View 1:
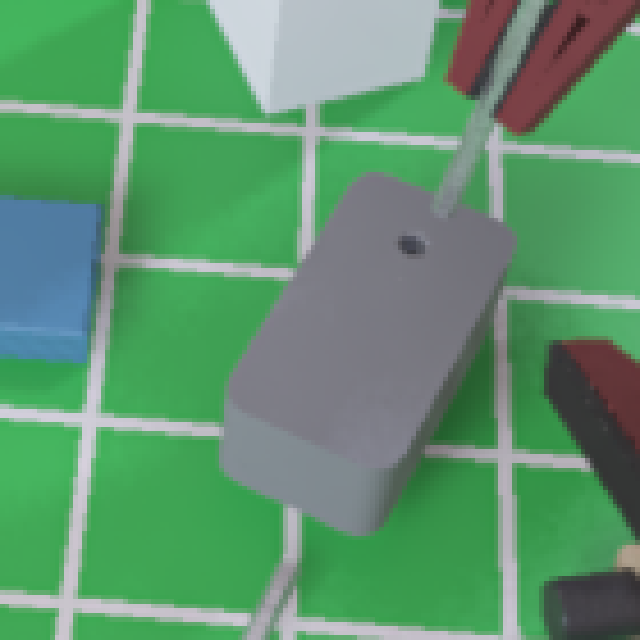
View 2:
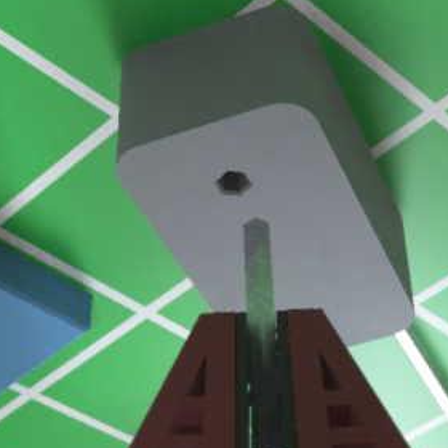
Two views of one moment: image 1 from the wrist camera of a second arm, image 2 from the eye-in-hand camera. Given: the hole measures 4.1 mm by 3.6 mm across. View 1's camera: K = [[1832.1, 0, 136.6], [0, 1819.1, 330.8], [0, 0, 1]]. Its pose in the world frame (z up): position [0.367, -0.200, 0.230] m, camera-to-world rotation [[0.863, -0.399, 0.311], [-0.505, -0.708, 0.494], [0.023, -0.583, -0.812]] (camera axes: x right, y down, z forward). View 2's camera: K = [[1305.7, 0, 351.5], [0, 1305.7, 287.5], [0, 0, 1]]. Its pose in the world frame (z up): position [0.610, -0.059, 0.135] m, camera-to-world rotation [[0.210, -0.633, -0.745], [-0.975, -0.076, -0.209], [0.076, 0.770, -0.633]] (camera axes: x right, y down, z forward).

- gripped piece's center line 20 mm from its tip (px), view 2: (261, 329)
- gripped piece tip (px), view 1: (442, 211)
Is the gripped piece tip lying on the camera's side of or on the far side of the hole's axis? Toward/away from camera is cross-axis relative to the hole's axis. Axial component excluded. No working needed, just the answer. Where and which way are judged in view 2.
camera's side
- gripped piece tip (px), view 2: (256, 228)
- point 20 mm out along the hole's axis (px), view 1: (434, 154)
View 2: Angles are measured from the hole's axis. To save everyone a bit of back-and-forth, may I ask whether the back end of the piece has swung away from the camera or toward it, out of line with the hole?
Toward
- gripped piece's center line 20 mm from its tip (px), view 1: (490, 104)
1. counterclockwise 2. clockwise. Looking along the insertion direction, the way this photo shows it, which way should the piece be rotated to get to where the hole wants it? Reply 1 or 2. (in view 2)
1
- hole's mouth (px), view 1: (413, 244)
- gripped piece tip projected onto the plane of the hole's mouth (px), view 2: (254, 175)
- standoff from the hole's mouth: 9 mm
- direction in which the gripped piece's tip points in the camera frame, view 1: [-0.21, 0.69, 0.69]
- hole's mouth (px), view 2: (233, 183)
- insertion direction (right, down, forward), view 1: [-0.02, 0.58, 0.81]
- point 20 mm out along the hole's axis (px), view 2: (236, 306)
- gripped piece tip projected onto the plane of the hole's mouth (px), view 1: (432, 250)
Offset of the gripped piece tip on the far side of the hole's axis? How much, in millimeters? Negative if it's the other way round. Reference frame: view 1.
0
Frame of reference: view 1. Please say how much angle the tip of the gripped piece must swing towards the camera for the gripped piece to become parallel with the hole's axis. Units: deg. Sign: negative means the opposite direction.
-12
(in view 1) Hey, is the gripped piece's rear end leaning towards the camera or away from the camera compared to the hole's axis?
away
